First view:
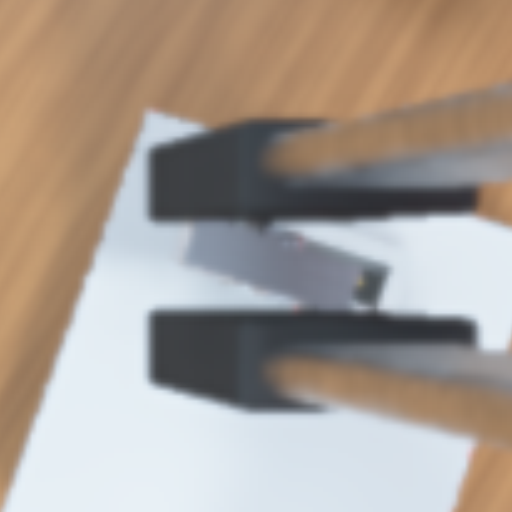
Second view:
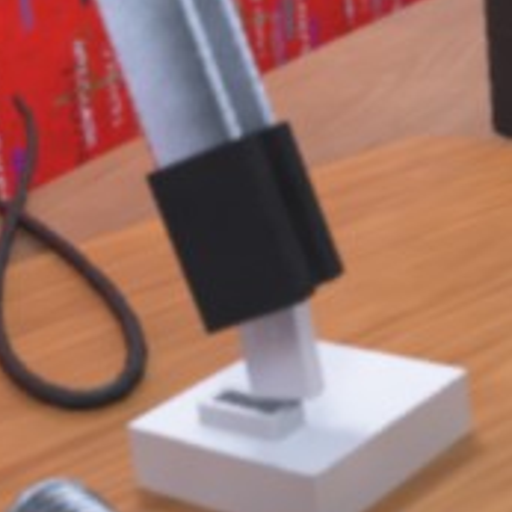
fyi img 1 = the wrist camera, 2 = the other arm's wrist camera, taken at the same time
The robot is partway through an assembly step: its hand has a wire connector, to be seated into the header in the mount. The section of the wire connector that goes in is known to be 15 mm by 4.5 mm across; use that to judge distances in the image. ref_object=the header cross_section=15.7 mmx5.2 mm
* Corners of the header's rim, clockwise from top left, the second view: (209,399), (227,389), (289,403), (271,414)
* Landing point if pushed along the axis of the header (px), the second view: (290,403)
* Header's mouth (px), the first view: (316,265)
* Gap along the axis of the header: 1.5 mm
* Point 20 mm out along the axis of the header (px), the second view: (235,303)
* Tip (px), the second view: (289,395)
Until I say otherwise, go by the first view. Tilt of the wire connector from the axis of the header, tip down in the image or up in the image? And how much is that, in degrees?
Up, 7°
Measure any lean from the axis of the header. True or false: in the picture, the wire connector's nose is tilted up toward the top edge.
True
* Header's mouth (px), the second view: (248,401)
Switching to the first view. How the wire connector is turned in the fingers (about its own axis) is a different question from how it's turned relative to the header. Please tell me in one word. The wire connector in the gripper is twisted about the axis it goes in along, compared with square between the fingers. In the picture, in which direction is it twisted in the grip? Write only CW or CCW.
CW
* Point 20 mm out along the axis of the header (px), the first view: (321,241)
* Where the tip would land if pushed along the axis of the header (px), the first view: (240,266)
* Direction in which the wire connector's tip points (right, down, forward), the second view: [0.16, 0.96, 0.25]
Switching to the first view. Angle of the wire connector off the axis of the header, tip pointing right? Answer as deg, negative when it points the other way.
-8
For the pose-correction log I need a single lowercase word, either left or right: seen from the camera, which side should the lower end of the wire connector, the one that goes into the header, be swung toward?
right
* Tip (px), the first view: (240,265)
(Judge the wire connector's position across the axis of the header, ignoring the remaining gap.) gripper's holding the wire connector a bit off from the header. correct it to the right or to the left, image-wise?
to the right
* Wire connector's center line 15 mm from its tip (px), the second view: (273,319)
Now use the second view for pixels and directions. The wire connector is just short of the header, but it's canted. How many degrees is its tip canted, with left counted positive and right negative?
-5°
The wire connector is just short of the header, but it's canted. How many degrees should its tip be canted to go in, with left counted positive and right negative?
+5°
